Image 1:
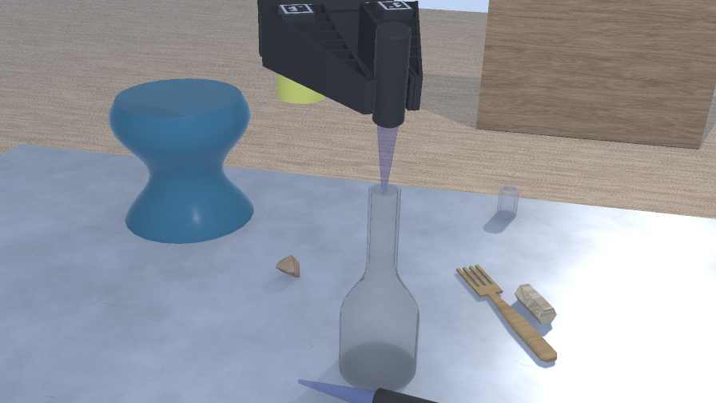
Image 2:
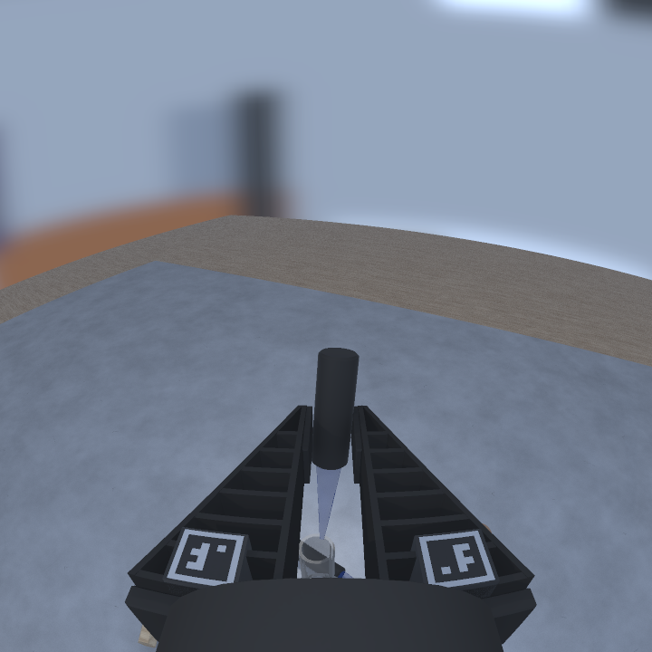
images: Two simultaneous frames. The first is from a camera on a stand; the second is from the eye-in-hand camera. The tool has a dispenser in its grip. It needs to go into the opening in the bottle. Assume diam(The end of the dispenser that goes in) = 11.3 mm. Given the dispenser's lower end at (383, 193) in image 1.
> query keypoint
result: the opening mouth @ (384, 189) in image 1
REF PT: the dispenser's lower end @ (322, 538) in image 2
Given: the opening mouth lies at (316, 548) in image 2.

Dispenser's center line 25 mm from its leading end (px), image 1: (386, 155)
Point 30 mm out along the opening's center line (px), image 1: (386, 138)
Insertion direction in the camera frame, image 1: [-0.02, 0.90, 0.44]
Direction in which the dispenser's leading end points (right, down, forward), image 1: [-0.03, 0.75, 0.66]
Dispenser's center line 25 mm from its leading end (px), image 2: (325, 500)
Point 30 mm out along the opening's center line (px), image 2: (314, 515)
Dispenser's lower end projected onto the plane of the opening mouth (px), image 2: (322, 539)
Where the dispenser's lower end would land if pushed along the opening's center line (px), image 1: (383, 194)

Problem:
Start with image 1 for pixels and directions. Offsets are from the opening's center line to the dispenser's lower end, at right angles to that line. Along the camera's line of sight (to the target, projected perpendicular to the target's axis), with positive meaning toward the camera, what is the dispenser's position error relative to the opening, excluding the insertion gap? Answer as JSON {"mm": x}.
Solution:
{"mm": 6.1}

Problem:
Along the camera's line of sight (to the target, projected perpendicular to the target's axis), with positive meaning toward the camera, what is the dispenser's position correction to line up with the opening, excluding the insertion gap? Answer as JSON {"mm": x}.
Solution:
{"mm": -6.1}

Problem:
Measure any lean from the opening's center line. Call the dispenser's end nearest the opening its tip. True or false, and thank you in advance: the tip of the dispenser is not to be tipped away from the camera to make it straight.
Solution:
True

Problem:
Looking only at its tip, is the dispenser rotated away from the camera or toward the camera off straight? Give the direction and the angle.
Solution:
Away from the camera, 15°

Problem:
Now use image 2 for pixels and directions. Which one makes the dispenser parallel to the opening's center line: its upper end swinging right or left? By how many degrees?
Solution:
5 degrees left

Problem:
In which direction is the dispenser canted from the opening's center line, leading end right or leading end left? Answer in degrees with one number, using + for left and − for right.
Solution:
5
